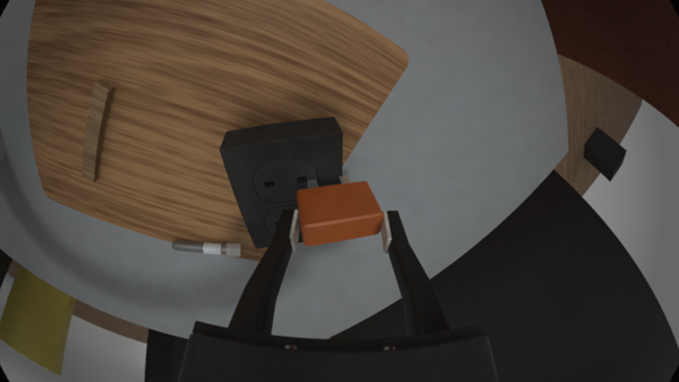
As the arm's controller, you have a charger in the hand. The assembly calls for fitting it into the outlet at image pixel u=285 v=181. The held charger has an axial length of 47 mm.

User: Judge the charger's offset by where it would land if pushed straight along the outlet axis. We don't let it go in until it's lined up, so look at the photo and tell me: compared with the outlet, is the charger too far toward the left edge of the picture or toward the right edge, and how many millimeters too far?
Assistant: Toward the right edge, 28.3 mm
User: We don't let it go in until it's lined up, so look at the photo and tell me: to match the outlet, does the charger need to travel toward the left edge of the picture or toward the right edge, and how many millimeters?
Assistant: Toward the left edge, 28.3 mm
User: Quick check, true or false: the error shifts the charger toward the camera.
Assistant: False
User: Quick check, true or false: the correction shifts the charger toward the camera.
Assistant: True
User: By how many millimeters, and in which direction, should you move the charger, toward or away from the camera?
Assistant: 5.4 mm toward the camera
